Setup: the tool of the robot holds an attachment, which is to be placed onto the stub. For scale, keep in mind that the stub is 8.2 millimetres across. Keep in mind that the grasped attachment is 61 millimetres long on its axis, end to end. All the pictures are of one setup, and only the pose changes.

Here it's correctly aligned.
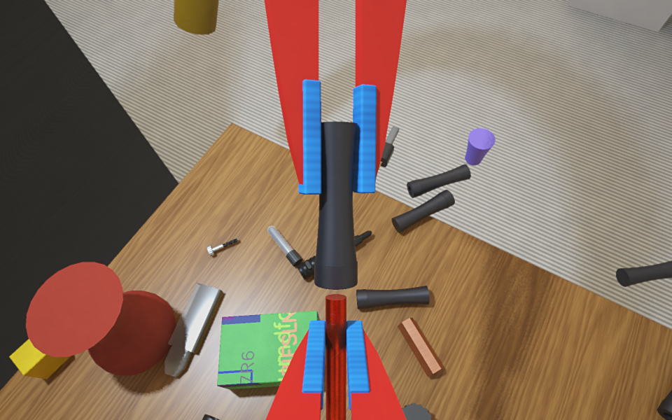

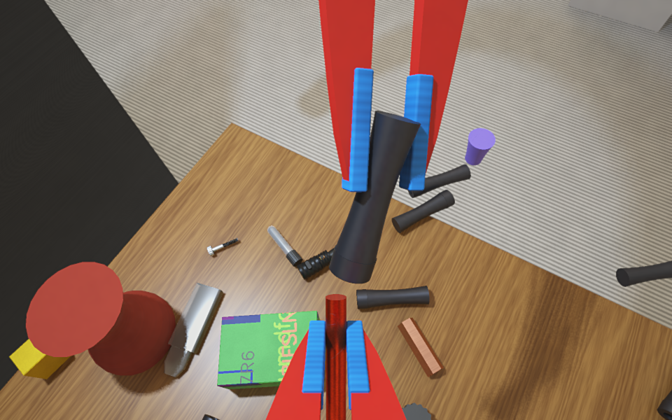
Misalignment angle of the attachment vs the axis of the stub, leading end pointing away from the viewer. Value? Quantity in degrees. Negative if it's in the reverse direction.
+14
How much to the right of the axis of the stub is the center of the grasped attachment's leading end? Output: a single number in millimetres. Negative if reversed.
+5.3
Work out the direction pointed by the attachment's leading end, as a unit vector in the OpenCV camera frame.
[-0.26, 0.91, 0.33]

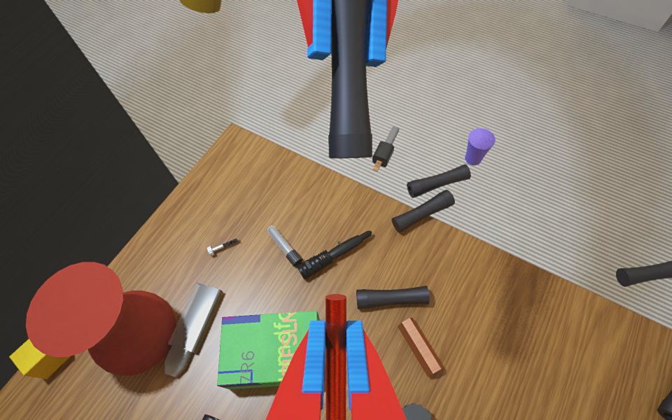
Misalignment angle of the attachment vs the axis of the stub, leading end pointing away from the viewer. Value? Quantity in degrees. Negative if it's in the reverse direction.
+3
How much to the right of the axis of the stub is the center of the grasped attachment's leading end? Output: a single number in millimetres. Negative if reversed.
+5.6
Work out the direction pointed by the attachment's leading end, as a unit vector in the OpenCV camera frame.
[0.03, 0.99, 0.15]

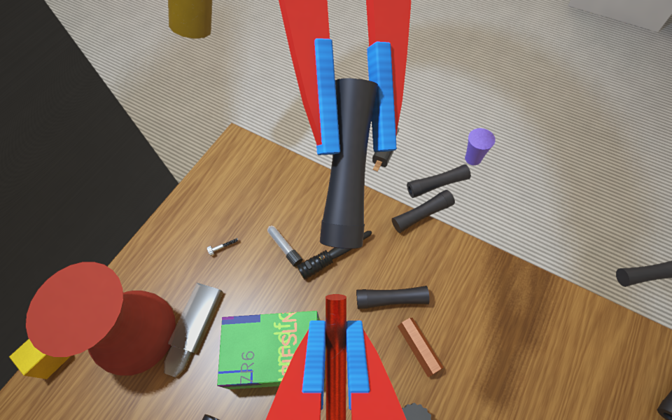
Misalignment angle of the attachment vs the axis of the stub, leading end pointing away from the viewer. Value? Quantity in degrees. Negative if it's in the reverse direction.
+1
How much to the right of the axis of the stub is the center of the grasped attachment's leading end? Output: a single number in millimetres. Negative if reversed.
+2.0
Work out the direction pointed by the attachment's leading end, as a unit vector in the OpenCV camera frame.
[-0.09, 0.99, 0.11]

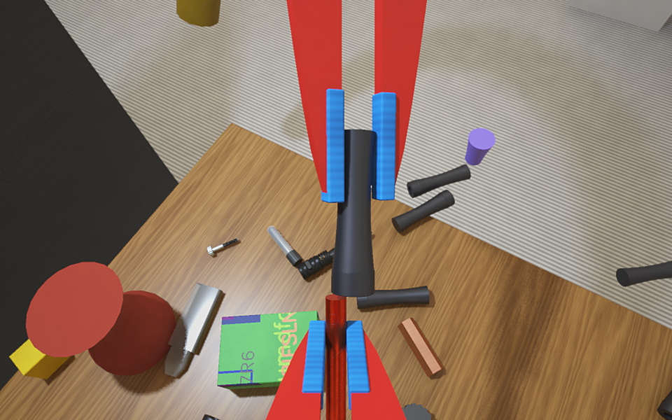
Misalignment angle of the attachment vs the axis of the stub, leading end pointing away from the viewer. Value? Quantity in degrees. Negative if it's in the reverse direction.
-5
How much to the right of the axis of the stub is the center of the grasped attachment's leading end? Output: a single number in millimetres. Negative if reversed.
+6.5
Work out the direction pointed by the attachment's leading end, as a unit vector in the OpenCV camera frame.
[-0.01, 1.00, 0.01]

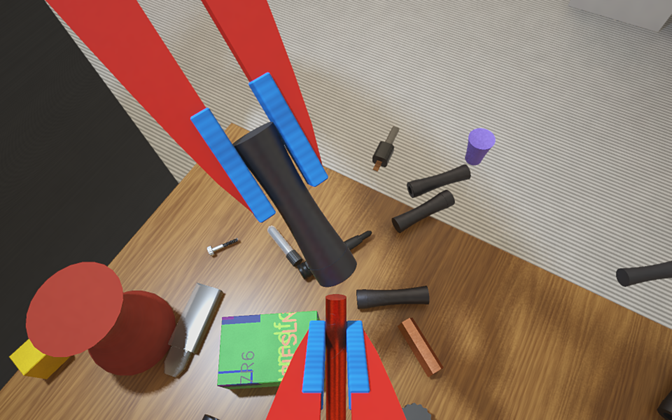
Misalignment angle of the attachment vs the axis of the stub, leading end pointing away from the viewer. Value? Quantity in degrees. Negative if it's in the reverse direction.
+19
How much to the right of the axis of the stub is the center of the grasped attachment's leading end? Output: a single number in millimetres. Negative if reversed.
+0.7
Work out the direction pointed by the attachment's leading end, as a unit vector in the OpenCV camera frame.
[0.47, 0.81, 0.36]

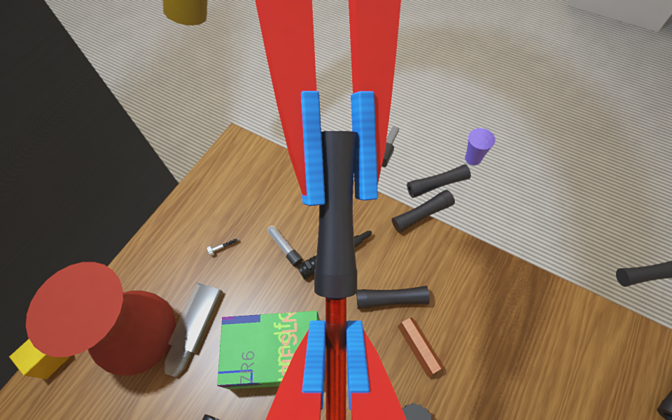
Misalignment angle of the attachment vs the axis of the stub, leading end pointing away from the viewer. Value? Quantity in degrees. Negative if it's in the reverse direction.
0
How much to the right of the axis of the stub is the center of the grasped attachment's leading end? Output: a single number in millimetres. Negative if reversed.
0.0
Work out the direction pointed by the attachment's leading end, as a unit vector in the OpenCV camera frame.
[0.00, 1.00, 0.10]
